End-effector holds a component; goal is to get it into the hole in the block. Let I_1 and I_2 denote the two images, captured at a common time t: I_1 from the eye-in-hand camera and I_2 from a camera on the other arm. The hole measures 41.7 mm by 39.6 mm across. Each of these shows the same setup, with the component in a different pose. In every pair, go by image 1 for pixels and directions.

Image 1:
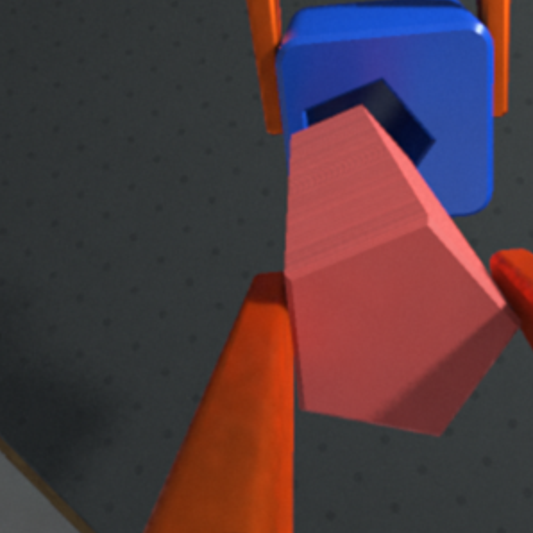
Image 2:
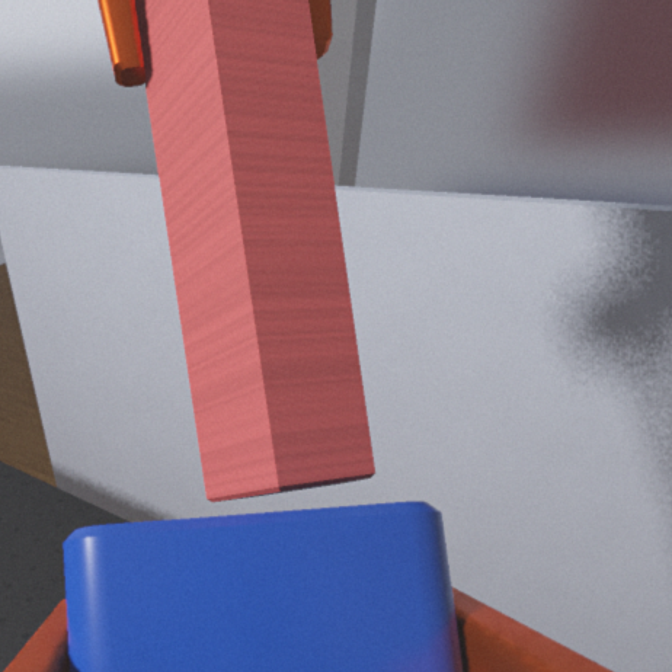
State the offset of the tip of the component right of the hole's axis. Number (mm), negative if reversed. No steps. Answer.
-5.9

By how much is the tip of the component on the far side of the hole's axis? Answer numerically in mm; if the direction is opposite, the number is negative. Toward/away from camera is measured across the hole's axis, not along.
3.1

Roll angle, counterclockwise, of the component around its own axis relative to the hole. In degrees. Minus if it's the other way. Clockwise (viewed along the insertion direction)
0
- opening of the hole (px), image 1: (364,145)
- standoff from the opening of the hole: 9.3 mm

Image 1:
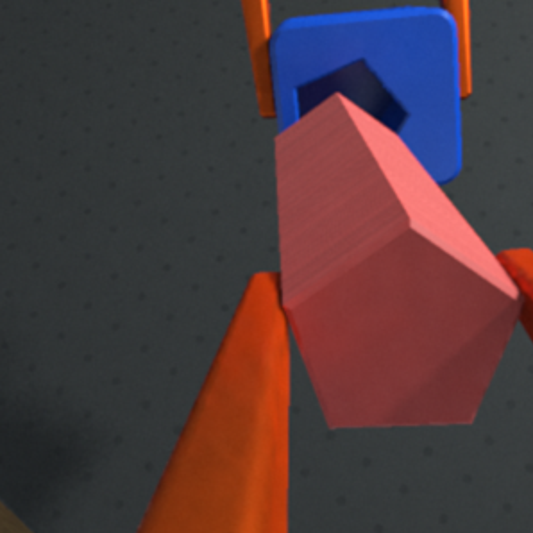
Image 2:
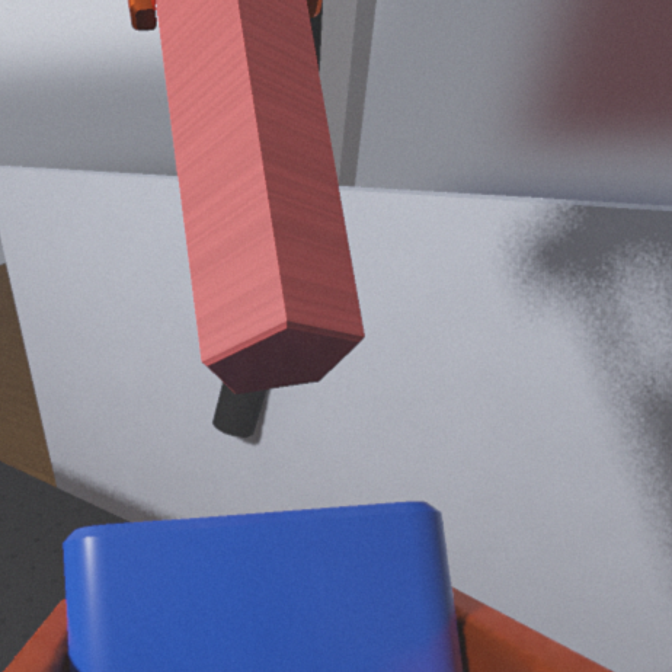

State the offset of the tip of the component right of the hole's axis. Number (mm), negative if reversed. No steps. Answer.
-6.4

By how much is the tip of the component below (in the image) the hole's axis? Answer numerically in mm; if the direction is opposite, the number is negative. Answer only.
4.6

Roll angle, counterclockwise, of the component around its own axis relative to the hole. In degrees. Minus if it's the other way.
13
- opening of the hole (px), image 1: (348,120)
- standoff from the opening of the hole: 40.3 mm
